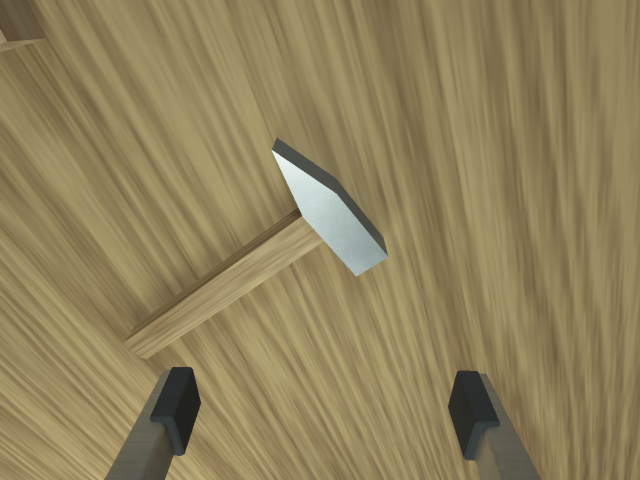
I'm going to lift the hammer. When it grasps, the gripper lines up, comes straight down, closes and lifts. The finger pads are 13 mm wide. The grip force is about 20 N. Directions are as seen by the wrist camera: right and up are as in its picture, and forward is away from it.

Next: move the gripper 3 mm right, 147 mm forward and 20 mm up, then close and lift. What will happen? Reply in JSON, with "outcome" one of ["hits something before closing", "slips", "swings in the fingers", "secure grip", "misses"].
{"outcome": "hits something before closing"}

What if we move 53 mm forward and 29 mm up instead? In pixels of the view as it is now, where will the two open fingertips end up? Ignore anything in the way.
(236, 272) and (409, 274)

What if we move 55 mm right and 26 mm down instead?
(384, 474) and (639, 478)
